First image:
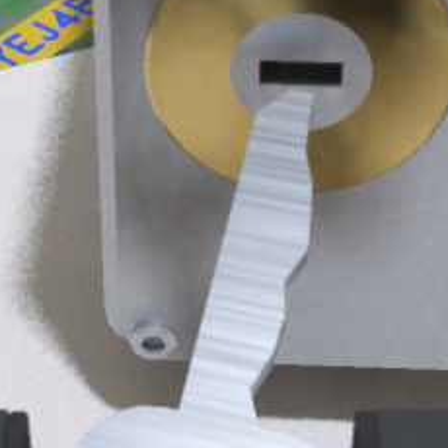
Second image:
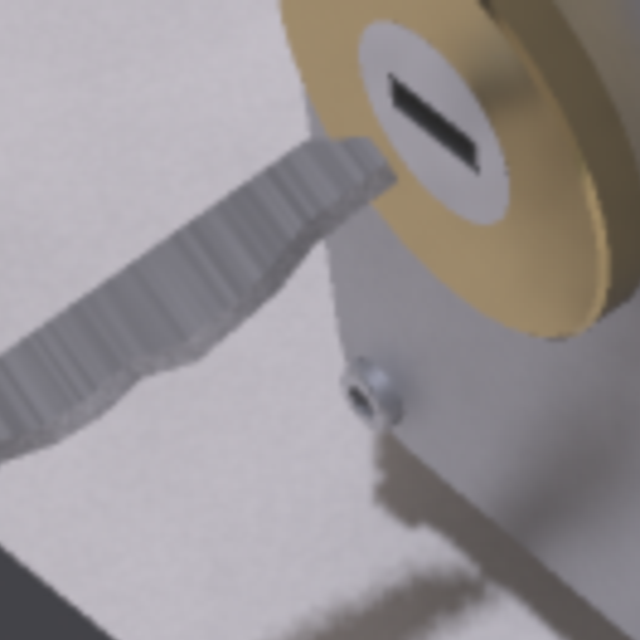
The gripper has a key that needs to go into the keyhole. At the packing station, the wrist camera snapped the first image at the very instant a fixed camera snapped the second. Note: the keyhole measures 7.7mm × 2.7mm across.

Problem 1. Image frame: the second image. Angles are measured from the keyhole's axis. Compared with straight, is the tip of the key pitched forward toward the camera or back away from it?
The tip is pitched forward toward the camera.
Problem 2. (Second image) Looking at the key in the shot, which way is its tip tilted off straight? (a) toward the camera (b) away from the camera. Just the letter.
a
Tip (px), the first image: [302, 99]
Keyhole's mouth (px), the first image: [300, 73]
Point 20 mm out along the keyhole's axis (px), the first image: [308, 221]
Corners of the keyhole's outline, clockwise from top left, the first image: [259, 60], [343, 62], [341, 86], [258, 84]
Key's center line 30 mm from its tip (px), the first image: [227, 420]
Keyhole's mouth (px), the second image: [434, 123]
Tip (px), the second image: [384, 159]
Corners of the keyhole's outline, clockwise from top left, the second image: [388, 71], [476, 141], [480, 175], [393, 105]
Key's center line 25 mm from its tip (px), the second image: [24, 412]
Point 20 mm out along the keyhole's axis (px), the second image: [164, 306]
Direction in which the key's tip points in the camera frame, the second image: [0.81, -0.58, 0.04]
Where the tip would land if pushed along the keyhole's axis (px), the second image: [434, 125]
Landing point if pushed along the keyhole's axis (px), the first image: [300, 74]
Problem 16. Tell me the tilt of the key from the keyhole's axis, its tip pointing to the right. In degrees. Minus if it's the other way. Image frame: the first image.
13
